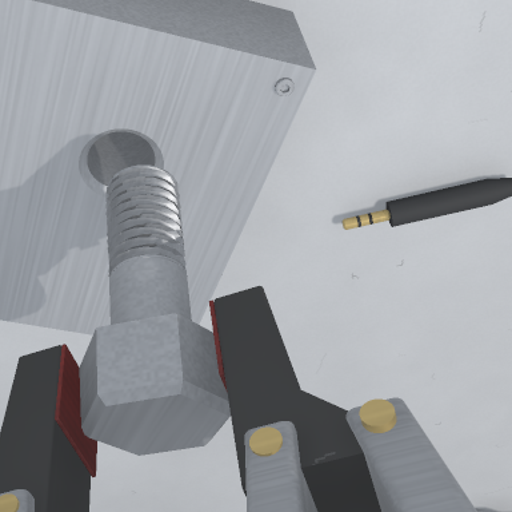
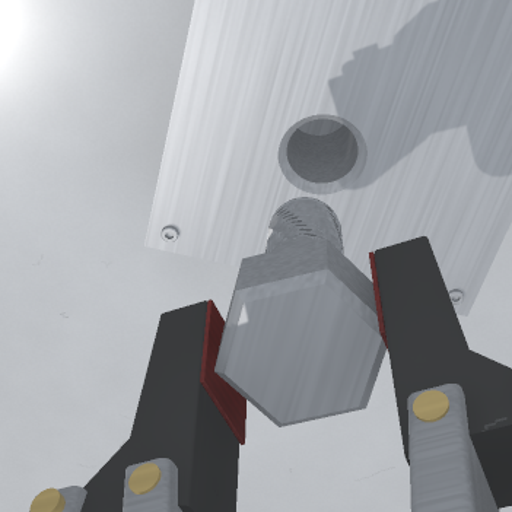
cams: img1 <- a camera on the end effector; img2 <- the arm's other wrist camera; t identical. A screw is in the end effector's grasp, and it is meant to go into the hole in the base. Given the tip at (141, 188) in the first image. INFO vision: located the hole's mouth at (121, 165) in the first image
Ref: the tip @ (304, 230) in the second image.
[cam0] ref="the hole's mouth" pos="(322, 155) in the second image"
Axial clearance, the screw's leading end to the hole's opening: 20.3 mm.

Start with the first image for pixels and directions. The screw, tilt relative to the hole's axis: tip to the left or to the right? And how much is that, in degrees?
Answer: Left, 1 degree
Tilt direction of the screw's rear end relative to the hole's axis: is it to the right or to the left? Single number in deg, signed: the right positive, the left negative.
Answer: 1
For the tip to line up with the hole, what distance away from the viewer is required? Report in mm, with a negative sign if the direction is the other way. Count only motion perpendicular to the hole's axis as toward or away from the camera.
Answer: 7.9
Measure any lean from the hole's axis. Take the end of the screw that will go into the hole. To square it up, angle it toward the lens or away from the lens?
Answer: Away from the lens
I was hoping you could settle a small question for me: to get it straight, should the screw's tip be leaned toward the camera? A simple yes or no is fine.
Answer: No
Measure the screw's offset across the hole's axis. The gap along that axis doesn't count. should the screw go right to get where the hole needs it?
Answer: no
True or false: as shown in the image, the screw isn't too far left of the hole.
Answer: True
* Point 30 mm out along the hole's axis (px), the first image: (122, 245)
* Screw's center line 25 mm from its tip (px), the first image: (148, 282)
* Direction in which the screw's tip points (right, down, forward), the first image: [-0.05, -0.81, 0.59]
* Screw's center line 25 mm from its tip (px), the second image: (304, 275)
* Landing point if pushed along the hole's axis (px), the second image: (303, 185)
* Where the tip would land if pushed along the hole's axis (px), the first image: (139, 137)
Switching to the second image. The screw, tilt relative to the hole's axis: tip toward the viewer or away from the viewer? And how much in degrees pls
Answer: Away, 11 degrees
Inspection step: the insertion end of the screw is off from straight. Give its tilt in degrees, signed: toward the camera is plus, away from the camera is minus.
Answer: -11°
